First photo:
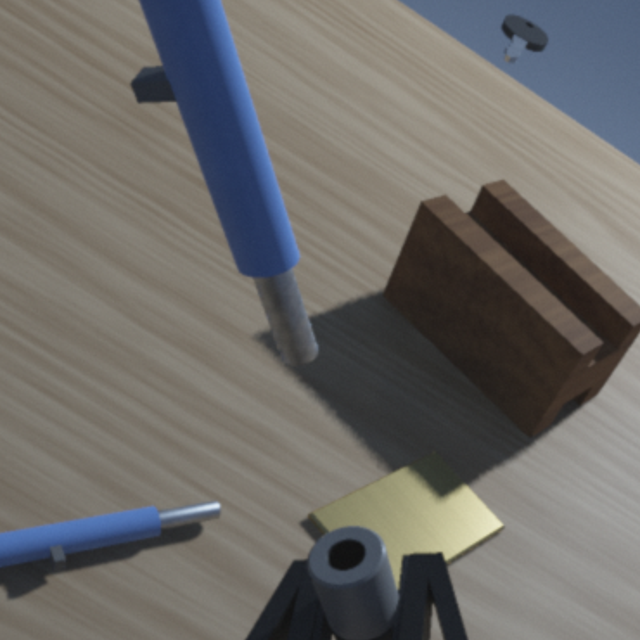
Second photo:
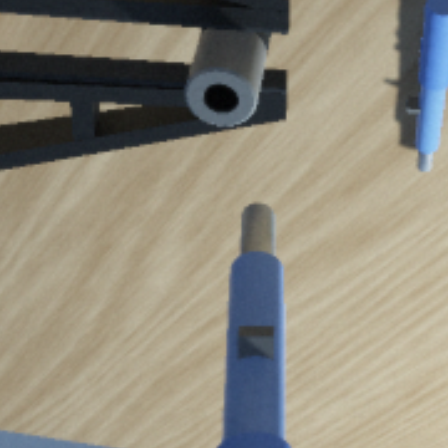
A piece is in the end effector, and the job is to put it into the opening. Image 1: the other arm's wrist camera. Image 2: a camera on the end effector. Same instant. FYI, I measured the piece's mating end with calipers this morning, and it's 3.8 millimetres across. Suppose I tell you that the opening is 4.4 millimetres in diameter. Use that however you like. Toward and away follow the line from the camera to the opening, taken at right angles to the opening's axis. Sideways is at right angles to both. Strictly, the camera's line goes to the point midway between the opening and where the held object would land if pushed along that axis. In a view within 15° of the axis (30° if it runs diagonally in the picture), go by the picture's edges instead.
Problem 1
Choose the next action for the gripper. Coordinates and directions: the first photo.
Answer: Tilt the piece's rear end 6 degrees toward the viewer, pivoting on its leading end. Shift the piece 1.8 mm to the left and 7.4 mm toward the viewer. Then push it straight in.
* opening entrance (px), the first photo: (346,554)
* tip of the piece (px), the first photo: (300,355)
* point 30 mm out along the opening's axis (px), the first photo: (287,378)
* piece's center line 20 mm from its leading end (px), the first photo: (241,182)
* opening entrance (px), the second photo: (220,98)
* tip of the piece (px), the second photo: (258,215)
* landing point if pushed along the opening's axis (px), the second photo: (279,99)
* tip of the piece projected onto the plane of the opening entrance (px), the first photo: (347,506)
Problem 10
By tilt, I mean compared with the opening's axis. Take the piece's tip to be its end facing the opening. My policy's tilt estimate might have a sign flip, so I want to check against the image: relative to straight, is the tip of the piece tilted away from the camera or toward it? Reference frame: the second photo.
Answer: The tip is tilted away from the camera.
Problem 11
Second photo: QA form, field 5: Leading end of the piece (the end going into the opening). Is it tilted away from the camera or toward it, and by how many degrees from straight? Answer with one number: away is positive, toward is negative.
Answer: 4°
